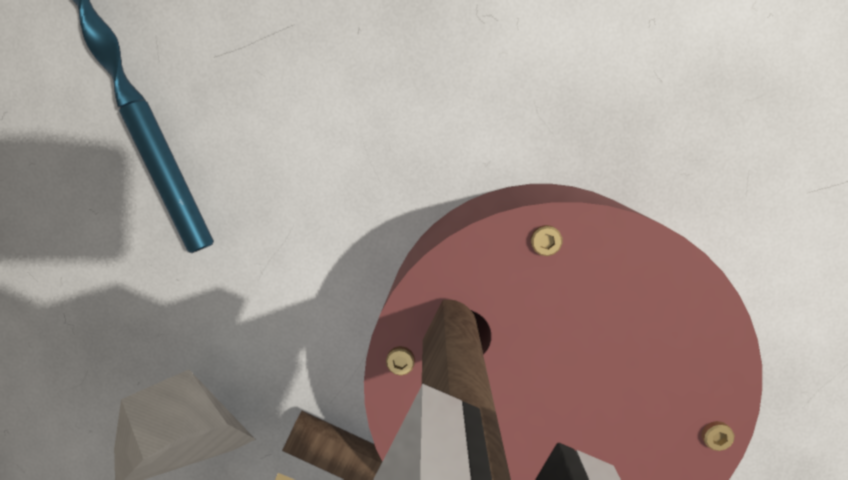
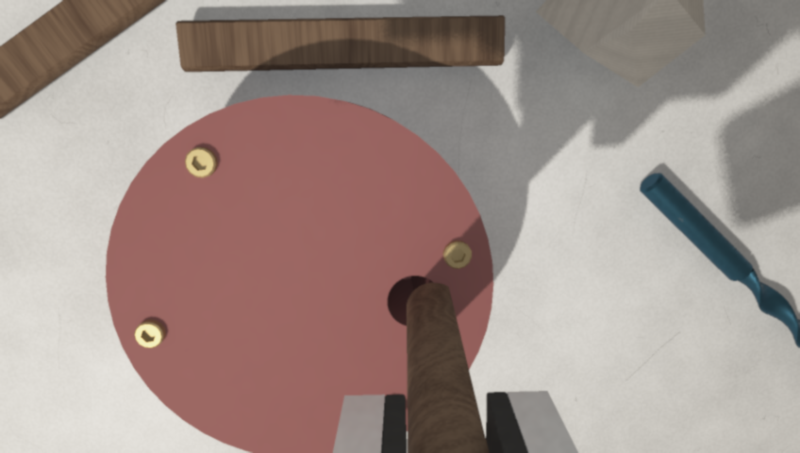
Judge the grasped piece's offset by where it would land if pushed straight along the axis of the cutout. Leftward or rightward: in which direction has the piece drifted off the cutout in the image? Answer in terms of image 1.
Leftward

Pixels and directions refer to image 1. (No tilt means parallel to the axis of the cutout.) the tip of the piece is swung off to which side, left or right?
left

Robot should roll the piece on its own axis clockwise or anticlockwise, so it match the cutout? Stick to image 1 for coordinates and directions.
clockwise

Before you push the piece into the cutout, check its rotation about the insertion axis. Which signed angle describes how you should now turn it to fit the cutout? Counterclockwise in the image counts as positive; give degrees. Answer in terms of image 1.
-23°

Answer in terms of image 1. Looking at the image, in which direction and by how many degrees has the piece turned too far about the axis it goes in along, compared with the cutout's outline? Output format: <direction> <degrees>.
counterclockwise 23

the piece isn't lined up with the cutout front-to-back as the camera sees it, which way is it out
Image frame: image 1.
forward, toward the camera
